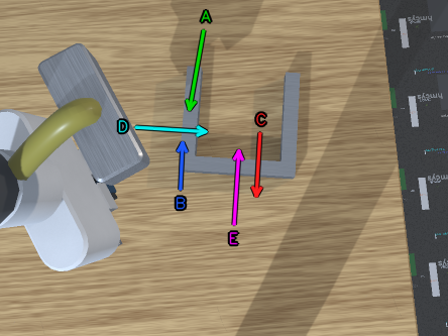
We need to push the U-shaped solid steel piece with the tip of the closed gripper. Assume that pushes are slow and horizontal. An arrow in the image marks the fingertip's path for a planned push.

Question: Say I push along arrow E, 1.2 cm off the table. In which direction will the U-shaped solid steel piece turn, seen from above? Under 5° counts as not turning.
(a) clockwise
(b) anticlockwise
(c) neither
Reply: c
